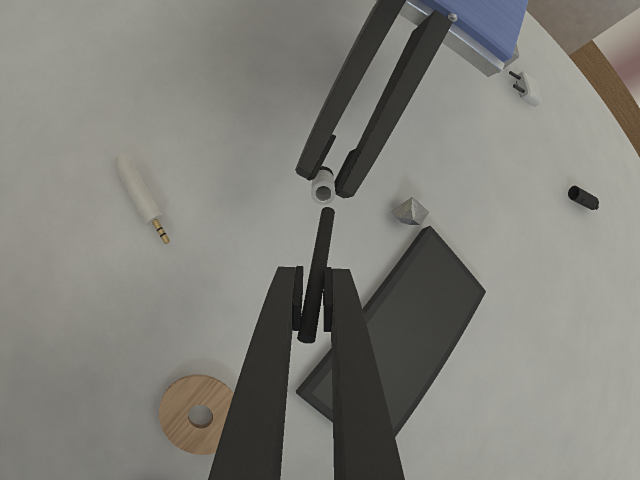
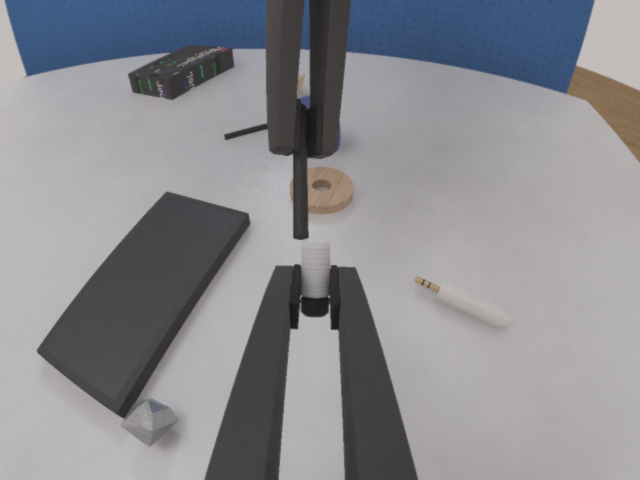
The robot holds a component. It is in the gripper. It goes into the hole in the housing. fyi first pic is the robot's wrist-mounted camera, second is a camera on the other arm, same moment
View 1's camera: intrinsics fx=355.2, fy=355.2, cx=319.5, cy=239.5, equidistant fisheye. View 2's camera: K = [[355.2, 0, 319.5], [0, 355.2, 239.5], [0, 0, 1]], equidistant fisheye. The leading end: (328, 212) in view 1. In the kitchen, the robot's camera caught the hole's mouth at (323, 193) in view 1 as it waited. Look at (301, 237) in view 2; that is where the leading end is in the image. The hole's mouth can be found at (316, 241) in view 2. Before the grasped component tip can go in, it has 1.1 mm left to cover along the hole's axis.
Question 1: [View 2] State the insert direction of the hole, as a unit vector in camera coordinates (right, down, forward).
[-0.02, 1.00, 0.05]
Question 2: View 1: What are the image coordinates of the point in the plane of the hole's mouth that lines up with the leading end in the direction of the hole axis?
(328, 211)
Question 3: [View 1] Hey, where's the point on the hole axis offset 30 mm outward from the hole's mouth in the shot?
(323, 227)
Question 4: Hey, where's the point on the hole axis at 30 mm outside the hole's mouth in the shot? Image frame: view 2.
(318, 149)
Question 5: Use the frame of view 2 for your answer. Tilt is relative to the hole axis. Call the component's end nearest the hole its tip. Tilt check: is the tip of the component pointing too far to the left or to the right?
right
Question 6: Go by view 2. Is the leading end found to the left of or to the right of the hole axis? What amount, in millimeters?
left, 5 mm
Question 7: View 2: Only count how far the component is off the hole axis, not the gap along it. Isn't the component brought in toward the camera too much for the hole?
No
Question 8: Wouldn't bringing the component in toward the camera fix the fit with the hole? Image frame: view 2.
Yes
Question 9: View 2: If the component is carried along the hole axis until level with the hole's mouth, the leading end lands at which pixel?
(300, 240)
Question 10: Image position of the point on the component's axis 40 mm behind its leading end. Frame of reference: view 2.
(299, 137)
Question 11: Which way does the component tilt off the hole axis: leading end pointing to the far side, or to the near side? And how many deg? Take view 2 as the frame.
near side, 20.4°
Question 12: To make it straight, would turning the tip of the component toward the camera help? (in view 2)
No
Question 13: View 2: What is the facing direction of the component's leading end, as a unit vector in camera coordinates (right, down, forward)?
[0.03, 0.95, -0.30]
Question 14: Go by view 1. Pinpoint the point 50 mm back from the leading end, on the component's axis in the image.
(308, 325)
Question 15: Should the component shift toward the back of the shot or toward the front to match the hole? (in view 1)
Toward the front
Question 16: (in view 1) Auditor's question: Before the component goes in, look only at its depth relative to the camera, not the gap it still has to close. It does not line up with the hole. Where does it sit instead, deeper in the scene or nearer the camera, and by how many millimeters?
Deeper in the scene, 7 mm
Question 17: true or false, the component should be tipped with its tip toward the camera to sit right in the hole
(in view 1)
false
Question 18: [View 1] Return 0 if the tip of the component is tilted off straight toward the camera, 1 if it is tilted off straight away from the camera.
0
